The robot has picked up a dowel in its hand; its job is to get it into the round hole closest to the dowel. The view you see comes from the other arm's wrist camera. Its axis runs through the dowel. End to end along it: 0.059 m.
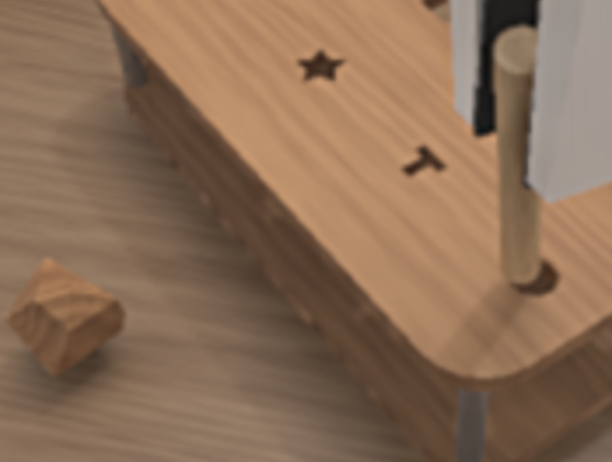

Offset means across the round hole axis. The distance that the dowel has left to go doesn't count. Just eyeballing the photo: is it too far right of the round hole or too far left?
It's too far left.
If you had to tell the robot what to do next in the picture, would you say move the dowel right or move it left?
I'd say move it right.
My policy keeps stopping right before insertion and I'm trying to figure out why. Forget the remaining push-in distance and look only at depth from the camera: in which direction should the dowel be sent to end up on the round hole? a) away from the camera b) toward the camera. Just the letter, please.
a
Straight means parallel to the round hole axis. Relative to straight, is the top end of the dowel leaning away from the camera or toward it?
It leans 14.5 degrees toward the camera.
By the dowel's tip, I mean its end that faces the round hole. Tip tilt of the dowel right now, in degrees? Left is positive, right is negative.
-1.9°
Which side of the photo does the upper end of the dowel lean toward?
The left.
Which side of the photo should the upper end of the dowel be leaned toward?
The right.
